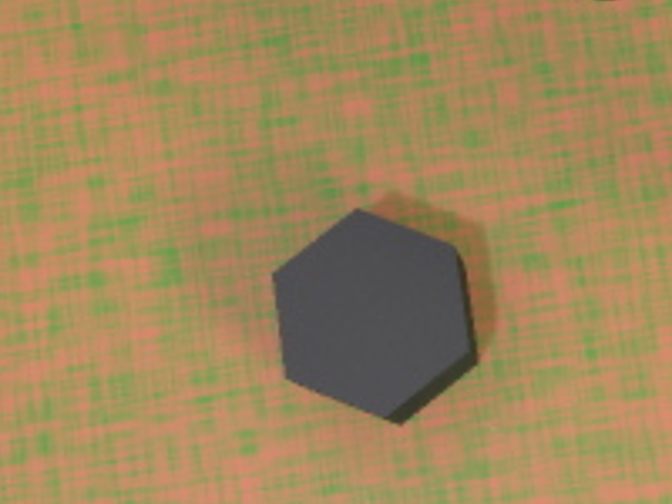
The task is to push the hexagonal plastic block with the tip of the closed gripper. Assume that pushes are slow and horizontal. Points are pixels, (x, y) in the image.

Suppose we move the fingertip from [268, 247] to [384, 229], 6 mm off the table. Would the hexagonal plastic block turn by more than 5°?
Yes.
